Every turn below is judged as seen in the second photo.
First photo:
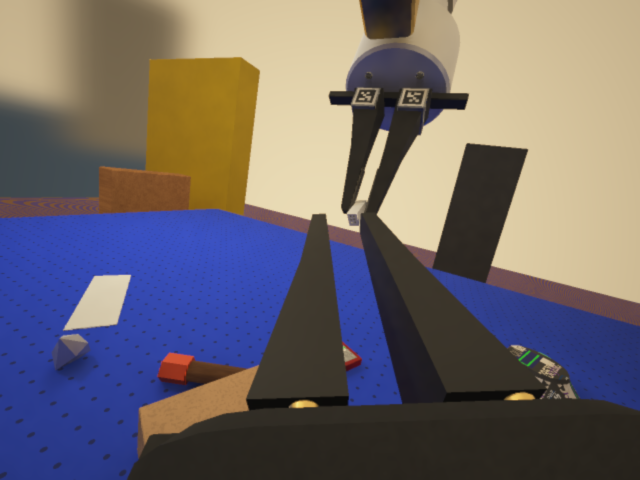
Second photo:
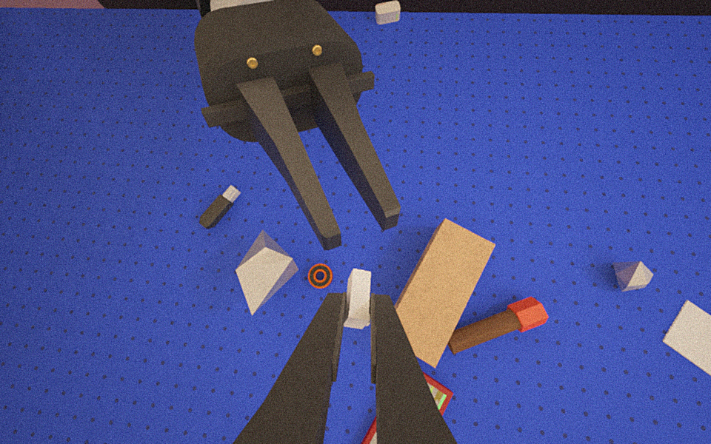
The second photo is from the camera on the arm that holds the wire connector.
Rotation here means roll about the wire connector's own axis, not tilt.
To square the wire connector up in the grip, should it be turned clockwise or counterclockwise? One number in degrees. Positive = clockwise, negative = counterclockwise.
-14

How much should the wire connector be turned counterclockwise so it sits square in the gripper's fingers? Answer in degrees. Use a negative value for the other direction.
14

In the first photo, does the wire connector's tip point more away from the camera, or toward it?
toward
